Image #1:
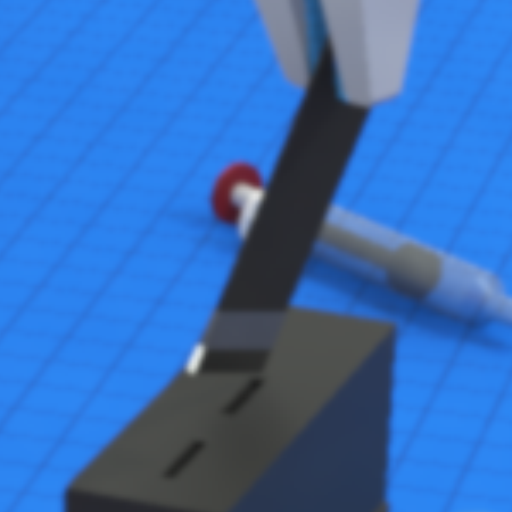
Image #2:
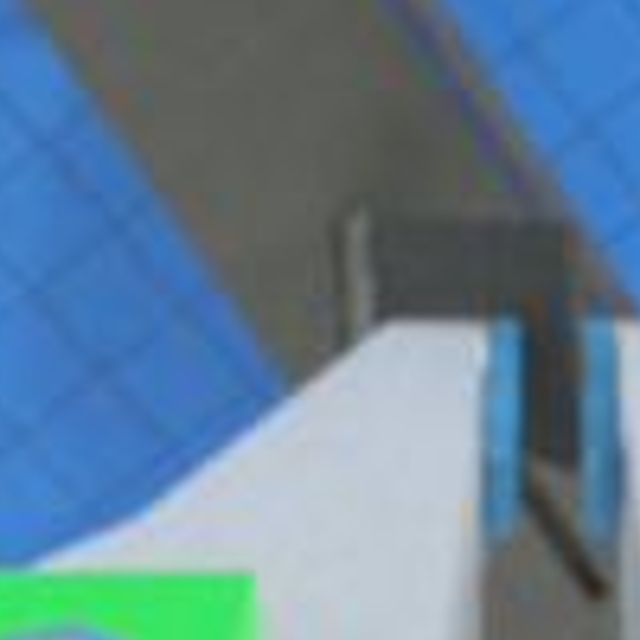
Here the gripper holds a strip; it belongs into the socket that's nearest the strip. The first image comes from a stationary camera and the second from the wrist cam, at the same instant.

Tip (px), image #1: (225, 370)
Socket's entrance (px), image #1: (242, 395)
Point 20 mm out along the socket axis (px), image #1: (248, 263)
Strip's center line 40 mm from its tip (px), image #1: (328, 124)
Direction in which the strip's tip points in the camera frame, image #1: [-0.36, 0.82, 0.44]
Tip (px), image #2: (344, 301)
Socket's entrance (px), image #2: (394, 289)
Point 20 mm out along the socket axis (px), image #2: (403, 369)
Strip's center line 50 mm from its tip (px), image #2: (551, 343)
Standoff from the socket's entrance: 2.5 mm
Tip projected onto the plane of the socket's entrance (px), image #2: (344, 292)
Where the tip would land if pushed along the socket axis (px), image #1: (224, 386)
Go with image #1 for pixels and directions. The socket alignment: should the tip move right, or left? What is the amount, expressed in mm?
Right, 2.6 mm
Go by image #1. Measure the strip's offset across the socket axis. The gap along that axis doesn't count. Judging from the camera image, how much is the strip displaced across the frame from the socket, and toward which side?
2.6 mm toward the left
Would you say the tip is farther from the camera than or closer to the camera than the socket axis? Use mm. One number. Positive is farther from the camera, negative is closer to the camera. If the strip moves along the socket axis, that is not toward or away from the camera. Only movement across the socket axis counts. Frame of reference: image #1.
+2.9
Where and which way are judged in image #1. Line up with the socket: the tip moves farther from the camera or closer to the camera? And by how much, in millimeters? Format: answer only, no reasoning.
Closer, 2.9 mm
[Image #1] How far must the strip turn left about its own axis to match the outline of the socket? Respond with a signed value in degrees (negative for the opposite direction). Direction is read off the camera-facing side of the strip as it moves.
-31
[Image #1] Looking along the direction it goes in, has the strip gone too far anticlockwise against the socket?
No
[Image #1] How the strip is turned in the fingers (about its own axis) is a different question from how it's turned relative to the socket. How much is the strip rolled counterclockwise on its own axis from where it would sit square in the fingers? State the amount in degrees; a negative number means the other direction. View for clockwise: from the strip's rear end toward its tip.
+3
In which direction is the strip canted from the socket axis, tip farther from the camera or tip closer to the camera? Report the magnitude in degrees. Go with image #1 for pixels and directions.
Farther, 2°
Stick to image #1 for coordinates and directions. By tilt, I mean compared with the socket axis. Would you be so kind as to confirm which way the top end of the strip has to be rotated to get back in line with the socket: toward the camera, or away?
Away
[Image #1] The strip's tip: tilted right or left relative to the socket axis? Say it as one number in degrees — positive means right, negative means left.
-18
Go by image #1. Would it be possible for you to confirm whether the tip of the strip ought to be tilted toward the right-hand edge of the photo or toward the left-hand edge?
It ought to be tilted toward the right-hand edge.
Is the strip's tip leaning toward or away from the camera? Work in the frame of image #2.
It's leaning away from the camera.
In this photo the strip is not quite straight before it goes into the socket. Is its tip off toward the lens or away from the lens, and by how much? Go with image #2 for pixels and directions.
Away from the lens, 13°
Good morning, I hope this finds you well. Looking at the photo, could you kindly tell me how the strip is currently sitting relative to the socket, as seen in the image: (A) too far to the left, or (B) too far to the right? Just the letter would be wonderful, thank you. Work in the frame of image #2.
A
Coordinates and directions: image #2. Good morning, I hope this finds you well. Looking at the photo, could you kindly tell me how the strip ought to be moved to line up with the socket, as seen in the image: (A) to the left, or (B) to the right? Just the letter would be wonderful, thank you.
B
